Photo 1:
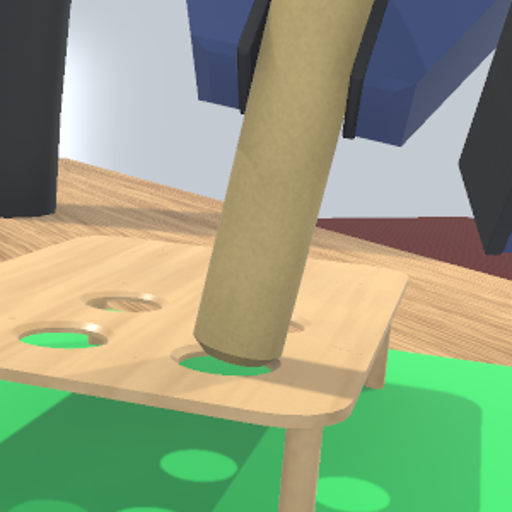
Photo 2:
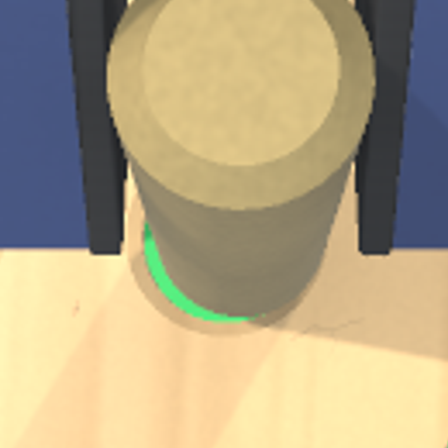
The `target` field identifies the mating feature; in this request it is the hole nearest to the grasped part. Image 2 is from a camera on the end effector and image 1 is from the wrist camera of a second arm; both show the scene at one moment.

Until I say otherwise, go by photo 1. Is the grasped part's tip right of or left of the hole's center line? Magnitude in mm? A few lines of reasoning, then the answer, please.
Tip at [234, 354], hole at [225, 358]
Gap along the axis ≈ 0.9 mm
Pushed straight in, it lands at [234, 360]
Its miss has a component of 8.7 px right
Scale that way ≈ 6.4 px/mm
Offset = 8.7 / 6.4 = 1.4 mm
Answer: Right, 1.4 mm
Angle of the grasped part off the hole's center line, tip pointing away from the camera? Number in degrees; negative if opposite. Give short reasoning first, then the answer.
If it were straight, the grasped part would be seen about 74° from end-on
It's seen about 73° from end-on
Its rear end leans 74 - 73 = 1° towards the camera, so its tip points away from the camera
Answer: 1
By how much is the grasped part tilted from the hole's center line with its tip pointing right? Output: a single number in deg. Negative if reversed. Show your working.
Tip at [234, 354]
50 mm back along its center line: [315, 29]
If it were straight, that would be at [261, 22]
The difference has a component of 54.1 px right
At about 7.01 px/mm, that's 54.1 / 7.01 = 7.7 mm
Its rear end leans asin(7.7 / 50) = 9° that way, so its tip points left
Answer: -9
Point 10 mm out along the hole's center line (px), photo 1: [230, 296]
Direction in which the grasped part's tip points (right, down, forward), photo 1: [-0.21, 0.95, 0.25]
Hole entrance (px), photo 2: [225, 234]
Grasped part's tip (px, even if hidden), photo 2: [240, 236]
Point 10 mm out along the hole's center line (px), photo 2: [205, 217]
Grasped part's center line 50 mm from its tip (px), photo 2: [240, 110]
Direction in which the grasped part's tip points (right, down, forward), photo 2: [0.00, 0.09, 1.00]
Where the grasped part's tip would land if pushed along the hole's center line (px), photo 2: [242, 237]
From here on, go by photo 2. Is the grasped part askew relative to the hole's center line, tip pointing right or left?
Left
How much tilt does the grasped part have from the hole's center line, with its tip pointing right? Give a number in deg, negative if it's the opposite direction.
-9
